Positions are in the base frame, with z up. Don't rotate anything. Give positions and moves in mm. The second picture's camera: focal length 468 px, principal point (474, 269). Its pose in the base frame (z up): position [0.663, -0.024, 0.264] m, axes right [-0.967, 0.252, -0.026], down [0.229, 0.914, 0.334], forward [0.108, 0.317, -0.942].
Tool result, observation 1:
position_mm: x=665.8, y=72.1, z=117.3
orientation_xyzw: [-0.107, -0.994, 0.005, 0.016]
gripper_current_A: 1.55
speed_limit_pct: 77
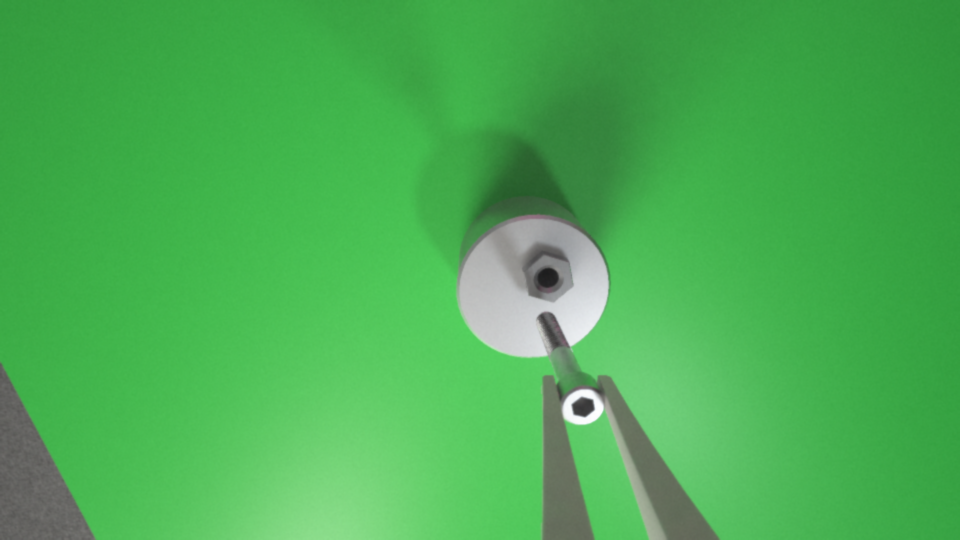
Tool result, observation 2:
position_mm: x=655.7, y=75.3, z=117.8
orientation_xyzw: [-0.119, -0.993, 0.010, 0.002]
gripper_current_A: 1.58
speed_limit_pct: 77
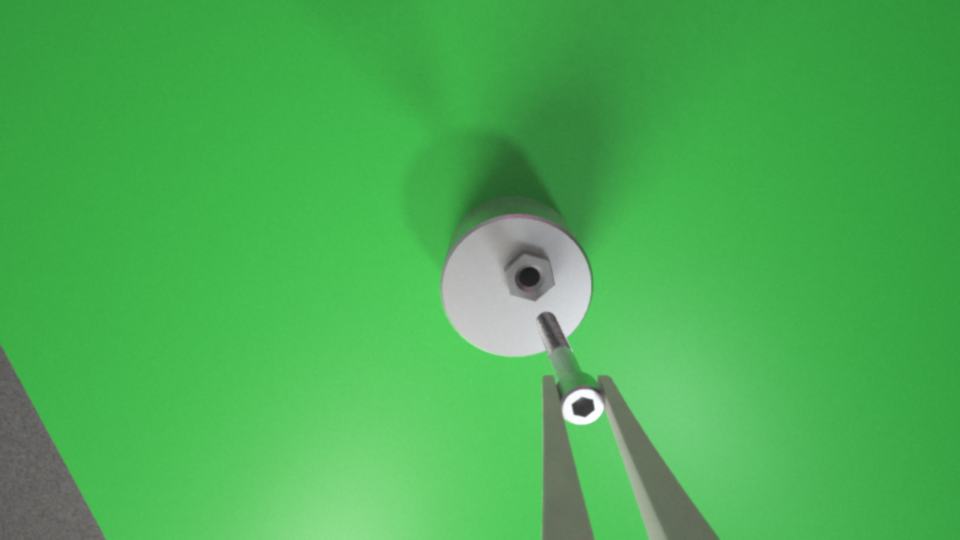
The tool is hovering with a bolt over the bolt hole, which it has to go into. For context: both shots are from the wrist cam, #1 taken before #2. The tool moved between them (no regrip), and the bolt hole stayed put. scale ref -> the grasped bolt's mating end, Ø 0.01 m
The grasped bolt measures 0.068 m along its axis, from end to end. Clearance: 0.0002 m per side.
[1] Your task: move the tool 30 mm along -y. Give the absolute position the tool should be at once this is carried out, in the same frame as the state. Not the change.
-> x=655.7, y=45.3, z=117.8
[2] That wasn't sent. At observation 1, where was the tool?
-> x=665.8, y=72.1, z=117.3
